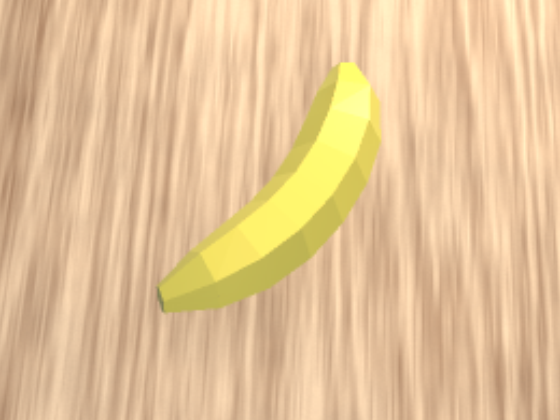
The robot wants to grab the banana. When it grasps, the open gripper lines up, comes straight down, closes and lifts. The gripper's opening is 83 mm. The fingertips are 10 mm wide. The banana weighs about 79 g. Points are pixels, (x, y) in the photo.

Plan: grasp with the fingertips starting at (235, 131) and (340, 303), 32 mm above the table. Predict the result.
The fingers miss it, and close on air.
